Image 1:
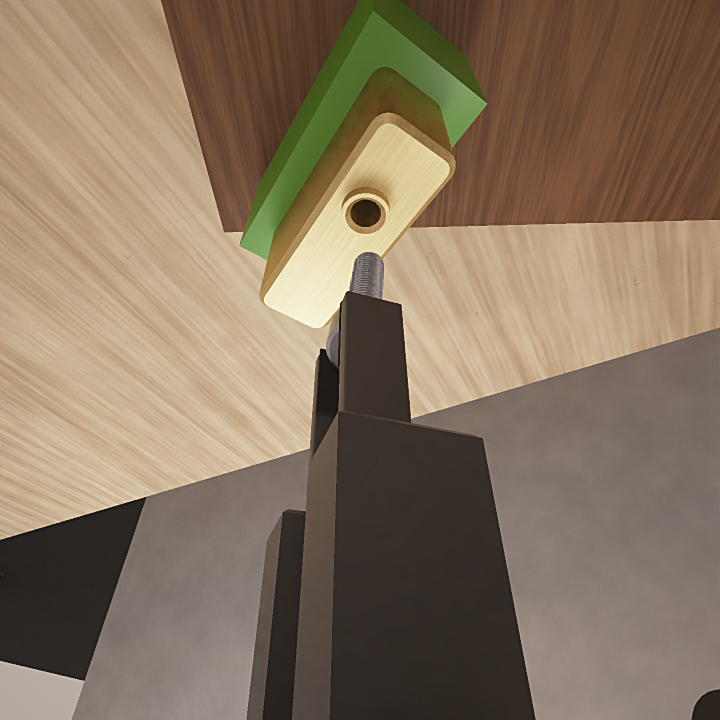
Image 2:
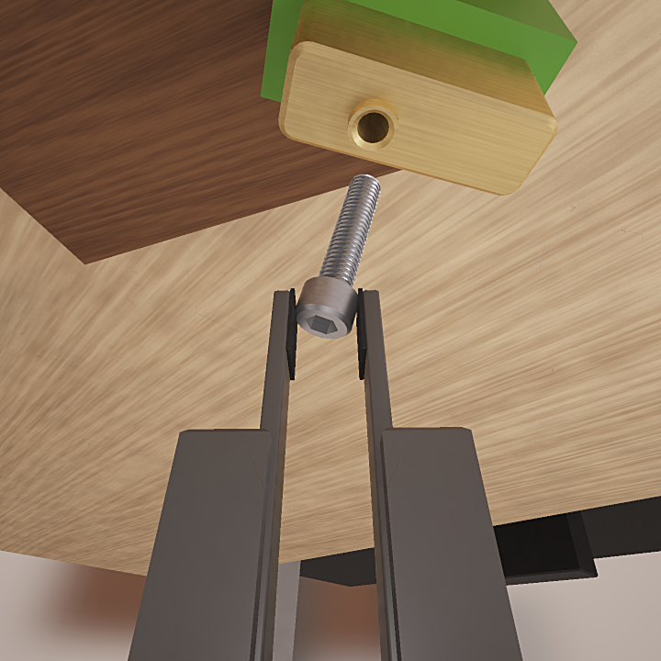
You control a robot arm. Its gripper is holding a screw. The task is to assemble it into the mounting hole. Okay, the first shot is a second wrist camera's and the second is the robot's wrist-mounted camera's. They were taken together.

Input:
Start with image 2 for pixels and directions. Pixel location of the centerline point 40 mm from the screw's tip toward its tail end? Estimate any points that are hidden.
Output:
(323, 317)

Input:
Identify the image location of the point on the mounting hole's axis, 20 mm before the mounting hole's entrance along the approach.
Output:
(373, 171)

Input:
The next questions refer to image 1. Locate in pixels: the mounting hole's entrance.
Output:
(365, 216)

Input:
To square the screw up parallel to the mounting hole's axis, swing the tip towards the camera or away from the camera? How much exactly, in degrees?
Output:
Towards, 14°

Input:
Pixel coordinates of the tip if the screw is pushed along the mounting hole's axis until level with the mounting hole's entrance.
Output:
(368, 211)

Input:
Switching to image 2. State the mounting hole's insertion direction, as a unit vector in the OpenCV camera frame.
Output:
[0.05, -0.79, 0.61]

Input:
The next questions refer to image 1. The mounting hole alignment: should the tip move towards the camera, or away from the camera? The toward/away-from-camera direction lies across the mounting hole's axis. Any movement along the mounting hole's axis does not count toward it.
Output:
Away

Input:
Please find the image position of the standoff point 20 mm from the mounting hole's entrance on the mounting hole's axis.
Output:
(365, 255)

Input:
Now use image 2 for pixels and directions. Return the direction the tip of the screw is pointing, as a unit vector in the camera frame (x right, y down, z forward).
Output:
[0.25, -0.84, 0.49]

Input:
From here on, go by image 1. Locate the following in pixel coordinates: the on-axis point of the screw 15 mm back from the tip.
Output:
(366, 290)

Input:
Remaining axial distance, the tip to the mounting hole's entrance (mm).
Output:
27.0 mm

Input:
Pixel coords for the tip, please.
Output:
(369, 265)

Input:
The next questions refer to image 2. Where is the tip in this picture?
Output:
(365, 185)

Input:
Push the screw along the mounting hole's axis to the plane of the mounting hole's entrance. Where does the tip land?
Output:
(366, 129)

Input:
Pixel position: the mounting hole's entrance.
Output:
(373, 130)

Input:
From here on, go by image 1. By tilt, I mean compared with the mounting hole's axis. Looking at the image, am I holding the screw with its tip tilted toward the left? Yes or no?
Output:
No

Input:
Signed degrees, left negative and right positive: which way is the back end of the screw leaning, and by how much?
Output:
-3°

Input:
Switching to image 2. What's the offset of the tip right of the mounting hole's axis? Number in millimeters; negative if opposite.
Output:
-1.9

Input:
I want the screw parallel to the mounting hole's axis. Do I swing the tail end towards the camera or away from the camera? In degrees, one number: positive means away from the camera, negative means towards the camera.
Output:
-7
